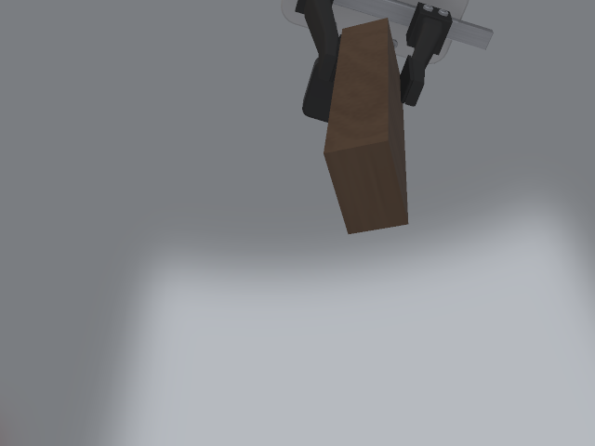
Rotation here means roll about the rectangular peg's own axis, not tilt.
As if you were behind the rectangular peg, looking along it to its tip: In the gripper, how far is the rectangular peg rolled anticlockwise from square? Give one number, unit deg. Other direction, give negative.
-31
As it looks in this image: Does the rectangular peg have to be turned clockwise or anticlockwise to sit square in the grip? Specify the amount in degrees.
clockwise, 31 degrees
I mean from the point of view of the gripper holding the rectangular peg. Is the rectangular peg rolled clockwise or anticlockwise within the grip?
clockwise
